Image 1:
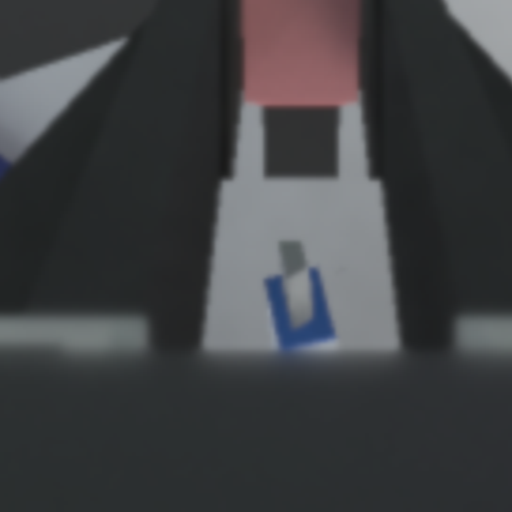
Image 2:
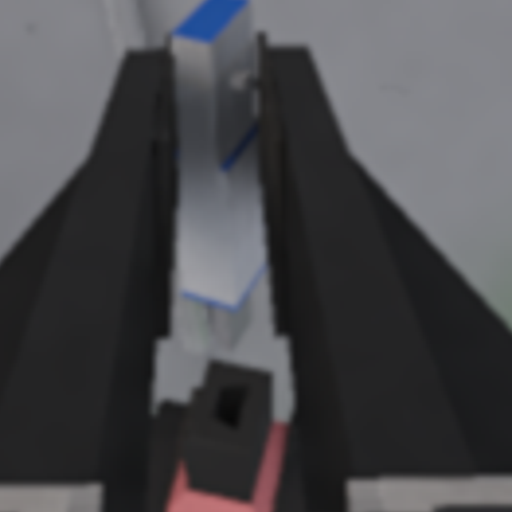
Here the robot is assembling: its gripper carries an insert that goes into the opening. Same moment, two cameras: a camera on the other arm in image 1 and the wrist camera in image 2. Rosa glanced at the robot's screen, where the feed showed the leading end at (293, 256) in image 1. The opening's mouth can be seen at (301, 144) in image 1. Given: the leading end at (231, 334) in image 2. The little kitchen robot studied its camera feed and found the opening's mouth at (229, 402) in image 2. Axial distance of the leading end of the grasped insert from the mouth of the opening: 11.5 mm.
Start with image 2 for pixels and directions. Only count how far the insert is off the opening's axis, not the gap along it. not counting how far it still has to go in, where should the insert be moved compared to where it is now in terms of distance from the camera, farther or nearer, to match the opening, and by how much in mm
farther, 1.6 mm
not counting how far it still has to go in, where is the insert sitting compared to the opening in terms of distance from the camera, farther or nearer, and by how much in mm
nearer, 1.6 mm
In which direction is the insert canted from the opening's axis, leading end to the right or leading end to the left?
right
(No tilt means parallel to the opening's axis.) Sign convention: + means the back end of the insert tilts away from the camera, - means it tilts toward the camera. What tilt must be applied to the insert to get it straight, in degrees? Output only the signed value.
-8
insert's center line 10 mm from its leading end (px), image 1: (301, 328)
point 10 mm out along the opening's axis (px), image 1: (301, 232)
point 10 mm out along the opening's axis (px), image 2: (228, 332)
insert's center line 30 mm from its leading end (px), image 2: (214, 61)
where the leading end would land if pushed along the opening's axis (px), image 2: (233, 416)
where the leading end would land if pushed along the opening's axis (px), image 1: (293, 155)
